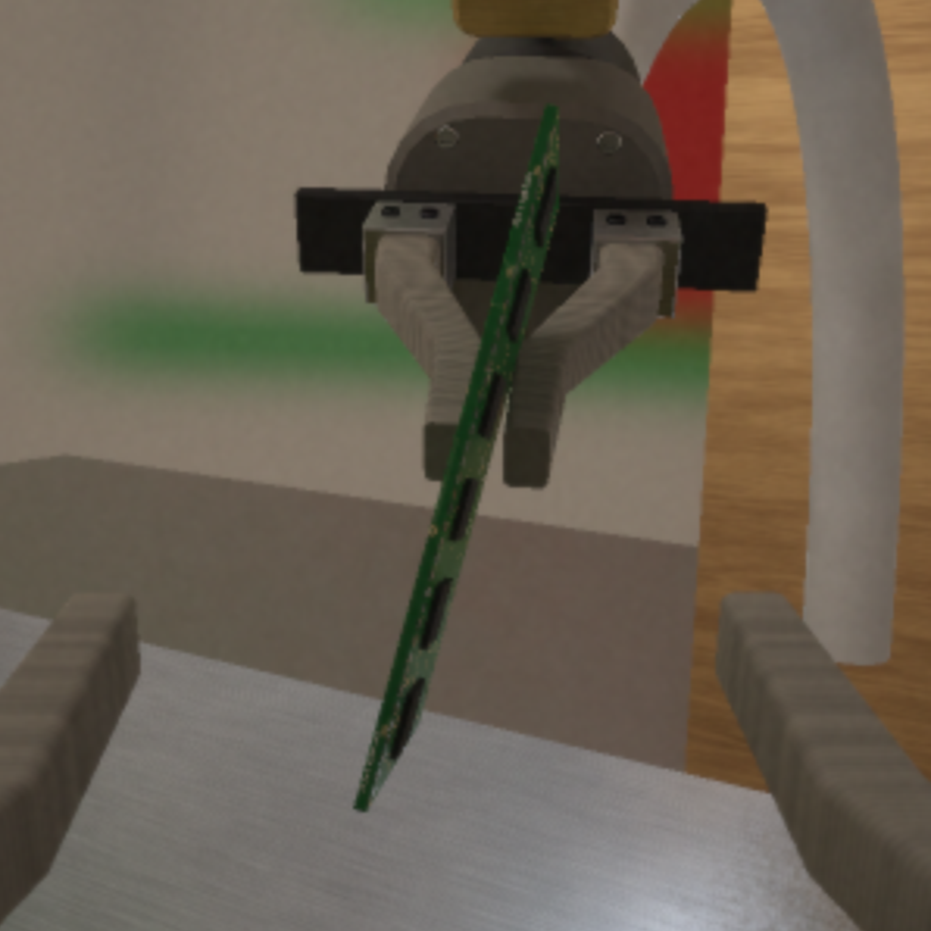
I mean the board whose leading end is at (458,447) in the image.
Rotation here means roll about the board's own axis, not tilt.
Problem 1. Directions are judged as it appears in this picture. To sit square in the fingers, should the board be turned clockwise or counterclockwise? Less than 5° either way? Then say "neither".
counterclockwise
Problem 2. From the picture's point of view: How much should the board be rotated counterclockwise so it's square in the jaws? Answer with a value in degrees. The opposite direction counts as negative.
12
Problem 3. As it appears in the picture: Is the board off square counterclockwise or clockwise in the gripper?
clockwise
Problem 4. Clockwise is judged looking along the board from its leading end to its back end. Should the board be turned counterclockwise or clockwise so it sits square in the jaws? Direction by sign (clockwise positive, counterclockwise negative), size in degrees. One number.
-12
